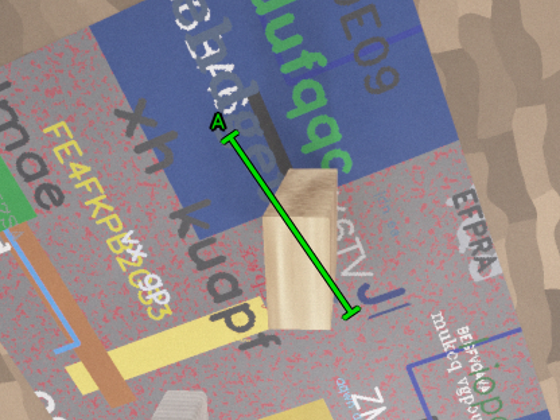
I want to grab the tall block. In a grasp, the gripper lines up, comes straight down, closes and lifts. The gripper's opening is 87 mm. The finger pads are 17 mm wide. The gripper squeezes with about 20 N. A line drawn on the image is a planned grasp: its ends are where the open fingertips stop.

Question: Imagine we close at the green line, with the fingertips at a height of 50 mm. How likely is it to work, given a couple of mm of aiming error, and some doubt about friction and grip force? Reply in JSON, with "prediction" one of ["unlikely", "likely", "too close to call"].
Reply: {"prediction": "likely"}
